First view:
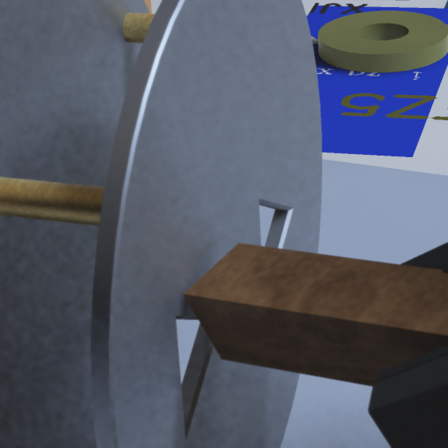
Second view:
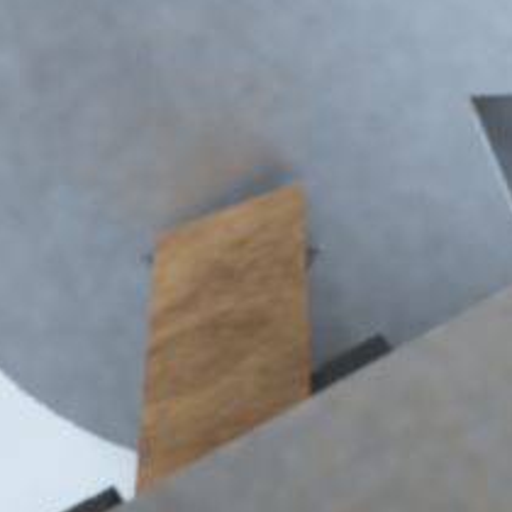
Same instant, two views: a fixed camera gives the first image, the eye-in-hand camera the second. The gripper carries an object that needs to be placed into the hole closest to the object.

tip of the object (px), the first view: (215, 298)
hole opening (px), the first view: (195, 358)
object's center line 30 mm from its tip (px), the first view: (419, 330)
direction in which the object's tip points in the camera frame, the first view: [-0.84, -0.09, 0.54]
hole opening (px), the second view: (230, 293)
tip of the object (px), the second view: (247, 241)
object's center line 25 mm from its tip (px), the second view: (245, 415)
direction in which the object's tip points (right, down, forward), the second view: [0.03, -0.77, 0.64]
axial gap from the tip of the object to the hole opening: 2 mm
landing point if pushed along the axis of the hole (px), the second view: (245, 231)
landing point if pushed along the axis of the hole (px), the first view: (204, 297)
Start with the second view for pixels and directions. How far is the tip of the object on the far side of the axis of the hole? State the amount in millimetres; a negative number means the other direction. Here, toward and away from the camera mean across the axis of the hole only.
-8
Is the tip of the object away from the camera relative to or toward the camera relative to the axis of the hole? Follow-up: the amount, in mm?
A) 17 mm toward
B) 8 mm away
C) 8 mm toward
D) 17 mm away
C
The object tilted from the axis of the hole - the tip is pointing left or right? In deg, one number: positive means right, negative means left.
9
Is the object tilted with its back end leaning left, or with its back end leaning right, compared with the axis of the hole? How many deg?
left, 9°
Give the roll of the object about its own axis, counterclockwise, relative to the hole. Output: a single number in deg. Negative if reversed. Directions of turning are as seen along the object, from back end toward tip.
28
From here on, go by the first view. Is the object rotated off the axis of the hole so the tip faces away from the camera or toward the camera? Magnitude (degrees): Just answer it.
away, 8°
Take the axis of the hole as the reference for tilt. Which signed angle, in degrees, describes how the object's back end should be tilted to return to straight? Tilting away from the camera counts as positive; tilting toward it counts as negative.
+8°
